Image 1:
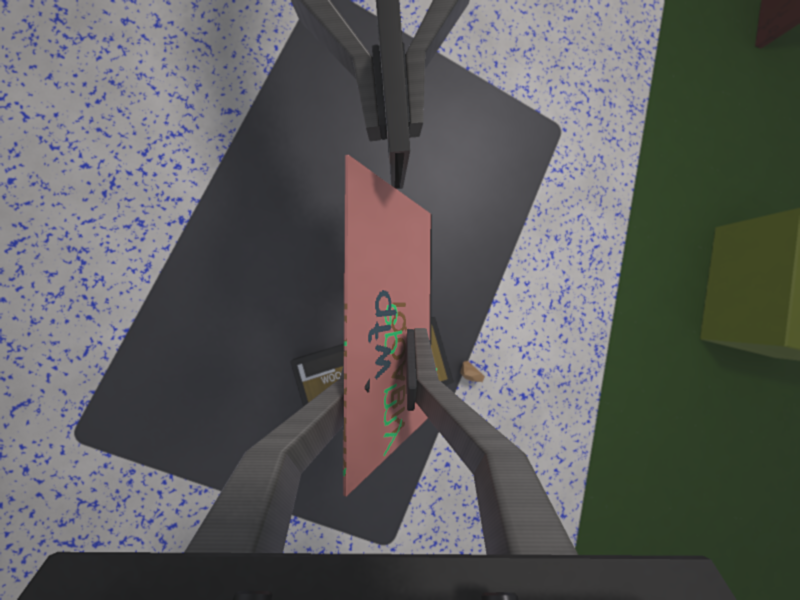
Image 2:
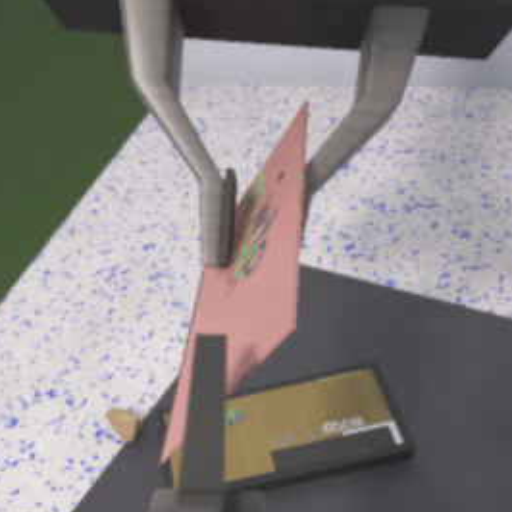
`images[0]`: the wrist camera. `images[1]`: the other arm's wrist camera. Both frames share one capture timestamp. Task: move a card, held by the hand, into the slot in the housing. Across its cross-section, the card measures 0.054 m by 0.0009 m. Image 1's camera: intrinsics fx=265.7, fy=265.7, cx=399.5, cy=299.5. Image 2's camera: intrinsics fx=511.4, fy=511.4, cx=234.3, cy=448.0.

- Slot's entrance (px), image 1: (398, 175)
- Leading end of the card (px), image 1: (400, 192)
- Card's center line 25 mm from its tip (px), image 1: (399, 266)
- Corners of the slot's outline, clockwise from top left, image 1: (395, 153), (404, 152), (400, 188), (394, 188)
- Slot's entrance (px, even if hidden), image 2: (211, 461)
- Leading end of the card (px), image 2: (213, 409)
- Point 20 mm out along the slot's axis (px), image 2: (214, 402)
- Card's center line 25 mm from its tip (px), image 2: (227, 325)
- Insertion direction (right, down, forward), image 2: [0.00, 0.67, -0.74]
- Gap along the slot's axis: 6.9 mm
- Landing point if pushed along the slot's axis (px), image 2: (212, 431)
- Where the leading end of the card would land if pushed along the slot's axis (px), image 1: (398, 170)
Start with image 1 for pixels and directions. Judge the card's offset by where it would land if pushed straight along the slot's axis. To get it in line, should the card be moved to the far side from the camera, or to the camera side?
To the far side from the camera, 8.1 mm.
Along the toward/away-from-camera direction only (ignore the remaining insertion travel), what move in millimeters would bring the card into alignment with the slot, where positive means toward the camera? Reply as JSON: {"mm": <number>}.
{"mm": -8.1}
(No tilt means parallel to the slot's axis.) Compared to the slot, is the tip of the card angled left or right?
Right.
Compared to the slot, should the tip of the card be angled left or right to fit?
Left.
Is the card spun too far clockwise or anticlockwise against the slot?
anticlockwise
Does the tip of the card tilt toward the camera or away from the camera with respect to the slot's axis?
Away
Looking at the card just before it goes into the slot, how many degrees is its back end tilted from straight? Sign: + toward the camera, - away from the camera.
+14°
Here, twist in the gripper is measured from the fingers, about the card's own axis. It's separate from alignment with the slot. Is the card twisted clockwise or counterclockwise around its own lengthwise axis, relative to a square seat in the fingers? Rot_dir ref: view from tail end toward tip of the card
Counterclockwise
